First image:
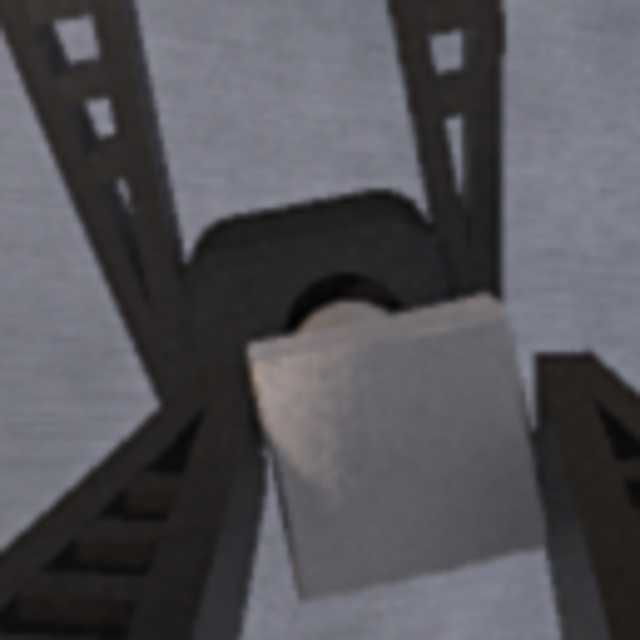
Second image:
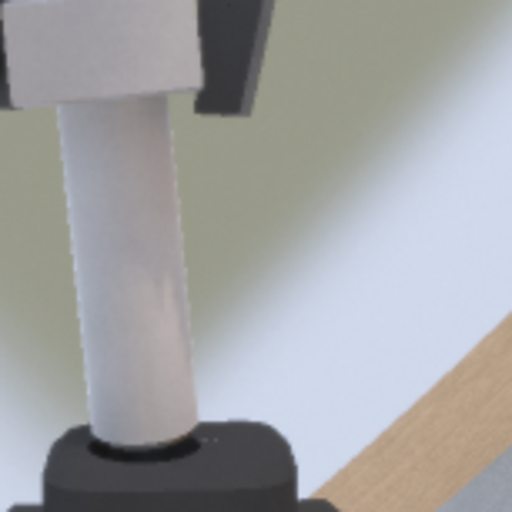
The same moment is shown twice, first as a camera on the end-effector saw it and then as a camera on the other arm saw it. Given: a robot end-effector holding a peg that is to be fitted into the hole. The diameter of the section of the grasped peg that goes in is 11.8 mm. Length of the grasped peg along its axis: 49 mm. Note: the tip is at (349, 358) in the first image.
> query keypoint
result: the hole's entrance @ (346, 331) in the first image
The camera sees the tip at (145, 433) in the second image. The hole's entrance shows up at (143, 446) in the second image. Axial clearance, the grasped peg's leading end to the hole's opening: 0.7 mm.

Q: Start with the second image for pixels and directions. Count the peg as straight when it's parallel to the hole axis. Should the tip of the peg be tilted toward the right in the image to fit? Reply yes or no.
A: no
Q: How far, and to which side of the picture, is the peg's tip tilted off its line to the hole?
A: 4.7° to the right
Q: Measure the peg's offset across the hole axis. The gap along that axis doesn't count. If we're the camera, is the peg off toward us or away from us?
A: away from us
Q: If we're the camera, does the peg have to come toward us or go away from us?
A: toward us
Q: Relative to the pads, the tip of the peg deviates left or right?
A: right
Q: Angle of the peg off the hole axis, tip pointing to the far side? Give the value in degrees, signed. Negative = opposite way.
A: 4.7
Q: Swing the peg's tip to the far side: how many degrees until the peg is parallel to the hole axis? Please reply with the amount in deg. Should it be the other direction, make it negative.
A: -4.7
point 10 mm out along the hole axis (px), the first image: (348, 356)
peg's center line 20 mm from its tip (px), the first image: (368, 392)
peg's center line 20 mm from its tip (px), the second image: (128, 262)
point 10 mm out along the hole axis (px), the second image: (143, 359)
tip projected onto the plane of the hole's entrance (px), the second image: (146, 439)
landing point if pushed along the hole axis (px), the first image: (349, 356)
